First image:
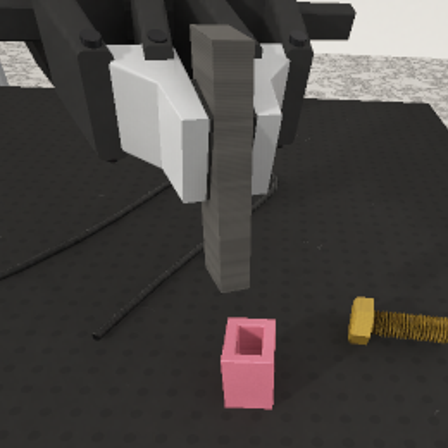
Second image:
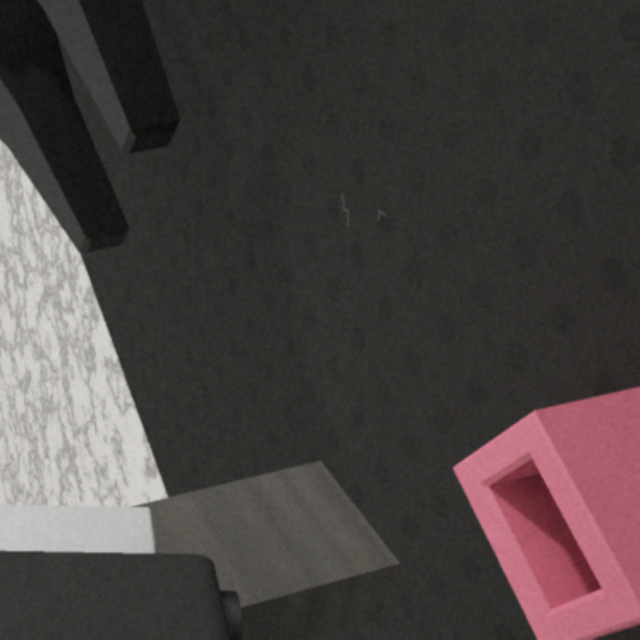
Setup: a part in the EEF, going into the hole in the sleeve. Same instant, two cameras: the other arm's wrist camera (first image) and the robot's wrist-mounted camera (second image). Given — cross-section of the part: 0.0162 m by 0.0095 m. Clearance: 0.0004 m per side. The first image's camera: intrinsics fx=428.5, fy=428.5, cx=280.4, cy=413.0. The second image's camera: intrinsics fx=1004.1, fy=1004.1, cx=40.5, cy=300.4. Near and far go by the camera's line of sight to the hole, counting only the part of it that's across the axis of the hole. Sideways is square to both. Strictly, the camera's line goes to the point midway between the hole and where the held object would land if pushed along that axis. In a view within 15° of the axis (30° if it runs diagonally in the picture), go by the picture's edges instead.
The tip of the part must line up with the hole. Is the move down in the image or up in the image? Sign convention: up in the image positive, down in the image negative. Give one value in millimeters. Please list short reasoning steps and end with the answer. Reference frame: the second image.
Tip at (350, 537), hole at (537, 535)
Gap along the axis ≈ 29.0 mm
Pushed straight in, it lands at (551, 486)
Its miss has a component of 43.8 px up in the image
Scale that way ≈ 8.47 px/mm
Offset = 43.8 / 8.47 = 5.2 mm
Answer: -5.2

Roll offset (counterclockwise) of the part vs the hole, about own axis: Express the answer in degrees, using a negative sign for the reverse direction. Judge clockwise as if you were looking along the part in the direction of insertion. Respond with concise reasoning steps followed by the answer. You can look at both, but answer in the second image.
Across its tip, its midline runs from (314, 488) to (391, 592)
Matched to the hole, that would run from (322, 472) to (380, 606)
So it's rolled about 26° counterclockwise
Answer: +26

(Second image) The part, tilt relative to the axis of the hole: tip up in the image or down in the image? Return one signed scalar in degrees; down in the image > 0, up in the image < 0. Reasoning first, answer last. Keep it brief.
Tip at (350, 537)
10 mm back along its center line: (273, 558)
If it were straight, that would be at (274, 557)
The difference has a component of 0.8 px down in the image
At about 9.29 px/mm, that's 0.8 / 9.29 = 0.1 mm
Its tail end leans asin(0.1 / 10) = 1° that way, so its tip points up in the image
Answer: -1

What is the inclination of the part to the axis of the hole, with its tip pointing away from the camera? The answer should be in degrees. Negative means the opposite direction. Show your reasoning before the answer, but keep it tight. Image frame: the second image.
Tip at (350, 537)
10 mm back along its center line: (273, 558)
If it were straight, that would be at (274, 557)
The difference has a component of 1.6 px away from the camera
At about 3.96 px/mm, that's 1.6 / 3.96 = 0.4 mm
Its tail end leans asin(0.4 / 10) = 2° that way, so its tip points towards the camera
Answer: -2

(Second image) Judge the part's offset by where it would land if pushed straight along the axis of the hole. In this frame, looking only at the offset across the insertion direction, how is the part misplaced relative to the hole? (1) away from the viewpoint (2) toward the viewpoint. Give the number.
2

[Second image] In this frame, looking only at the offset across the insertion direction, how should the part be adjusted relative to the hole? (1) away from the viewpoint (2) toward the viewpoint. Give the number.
1
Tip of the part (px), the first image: (227, 277)
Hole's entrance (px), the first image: (249, 338)
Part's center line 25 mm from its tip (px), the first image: (225, 198)
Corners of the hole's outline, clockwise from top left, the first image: (238, 324), (264, 325), (261, 354), (234, 352)
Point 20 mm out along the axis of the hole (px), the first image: (248, 294)
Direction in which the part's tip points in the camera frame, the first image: [-0.07, 0.65, 0.76]
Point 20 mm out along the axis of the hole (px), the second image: (405, 570)
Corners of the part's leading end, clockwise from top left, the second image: (320, 460), (400, 563), (382, 619), (308, 515)
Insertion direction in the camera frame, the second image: [0.95, -0.15, 0.29]
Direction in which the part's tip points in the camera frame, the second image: [0.95, -0.17, 0.25]
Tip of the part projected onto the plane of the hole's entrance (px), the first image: (231, 345)
